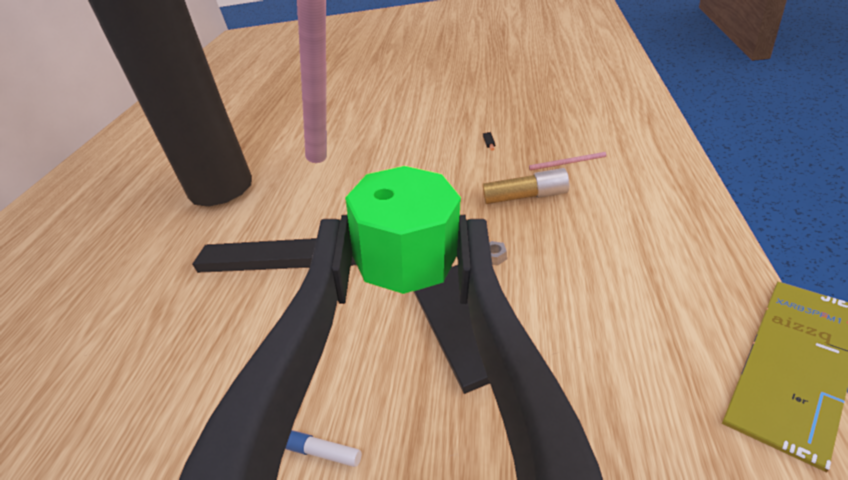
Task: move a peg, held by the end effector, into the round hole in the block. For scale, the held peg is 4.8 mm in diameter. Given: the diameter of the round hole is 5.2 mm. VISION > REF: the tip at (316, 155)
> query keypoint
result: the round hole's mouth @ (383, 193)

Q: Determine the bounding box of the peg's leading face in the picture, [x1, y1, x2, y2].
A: [305, 148, 326, 163]

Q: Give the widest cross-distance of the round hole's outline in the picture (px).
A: 20

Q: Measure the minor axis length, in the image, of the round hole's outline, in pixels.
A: 12

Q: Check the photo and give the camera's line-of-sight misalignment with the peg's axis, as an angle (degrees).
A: 47.0

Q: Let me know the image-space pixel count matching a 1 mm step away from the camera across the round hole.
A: 2.3

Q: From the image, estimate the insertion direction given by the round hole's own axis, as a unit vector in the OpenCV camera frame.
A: [0.00, 0.76, 0.65]

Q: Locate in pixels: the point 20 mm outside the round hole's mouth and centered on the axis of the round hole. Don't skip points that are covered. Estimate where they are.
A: (379, 122)

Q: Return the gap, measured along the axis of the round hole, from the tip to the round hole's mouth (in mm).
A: 15.0

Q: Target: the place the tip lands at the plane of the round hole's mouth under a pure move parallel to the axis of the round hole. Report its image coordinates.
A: (324, 208)

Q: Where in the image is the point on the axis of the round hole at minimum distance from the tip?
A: (380, 141)

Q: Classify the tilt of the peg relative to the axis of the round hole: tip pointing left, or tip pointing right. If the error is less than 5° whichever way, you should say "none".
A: left

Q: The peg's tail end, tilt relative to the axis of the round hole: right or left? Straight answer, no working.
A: right

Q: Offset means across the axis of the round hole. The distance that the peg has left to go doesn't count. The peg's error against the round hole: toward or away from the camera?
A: Toward

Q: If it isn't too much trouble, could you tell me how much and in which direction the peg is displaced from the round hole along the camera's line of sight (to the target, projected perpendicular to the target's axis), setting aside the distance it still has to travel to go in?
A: 4.0 mm toward the camera

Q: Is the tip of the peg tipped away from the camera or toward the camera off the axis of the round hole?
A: away
